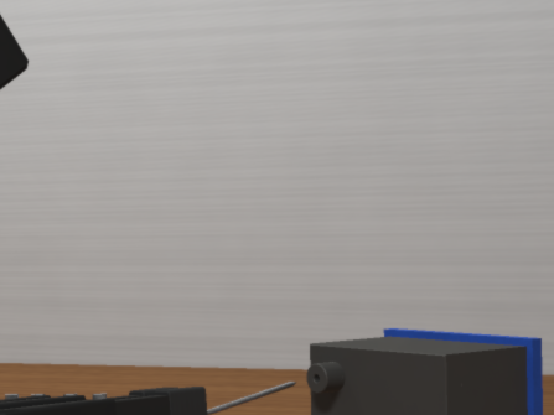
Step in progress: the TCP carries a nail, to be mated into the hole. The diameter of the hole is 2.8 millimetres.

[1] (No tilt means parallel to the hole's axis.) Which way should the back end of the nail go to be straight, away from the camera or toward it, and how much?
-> Away from the camera, 9 degrees.

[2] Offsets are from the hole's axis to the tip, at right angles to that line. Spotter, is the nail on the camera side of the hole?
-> No

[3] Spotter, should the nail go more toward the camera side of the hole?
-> Yes

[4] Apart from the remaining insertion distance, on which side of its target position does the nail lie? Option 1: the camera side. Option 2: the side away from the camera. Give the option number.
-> 2

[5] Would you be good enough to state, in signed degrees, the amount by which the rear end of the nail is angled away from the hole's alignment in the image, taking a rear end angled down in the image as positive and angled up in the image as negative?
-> +8°

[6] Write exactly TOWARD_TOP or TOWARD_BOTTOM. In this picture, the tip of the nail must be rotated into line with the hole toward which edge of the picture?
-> TOWARD_BOTTOM
